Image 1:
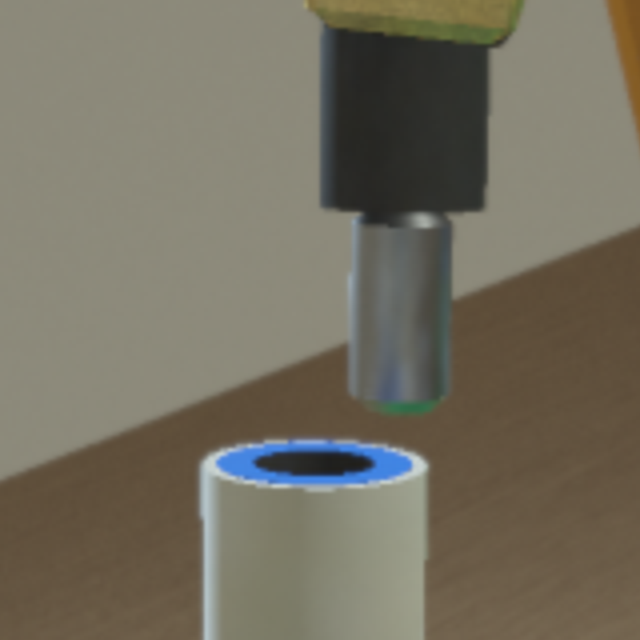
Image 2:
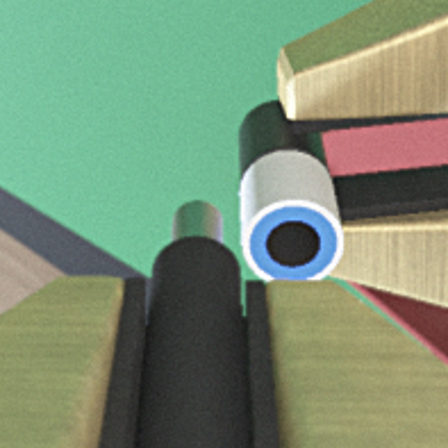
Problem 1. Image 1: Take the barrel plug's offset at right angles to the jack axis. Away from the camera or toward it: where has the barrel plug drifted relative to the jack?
Away from it

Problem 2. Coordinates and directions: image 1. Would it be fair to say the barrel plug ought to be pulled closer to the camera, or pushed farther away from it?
pulled

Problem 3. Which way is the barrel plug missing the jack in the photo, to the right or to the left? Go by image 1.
It's missing it to the right.

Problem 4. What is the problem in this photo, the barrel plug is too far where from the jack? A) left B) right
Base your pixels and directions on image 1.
B
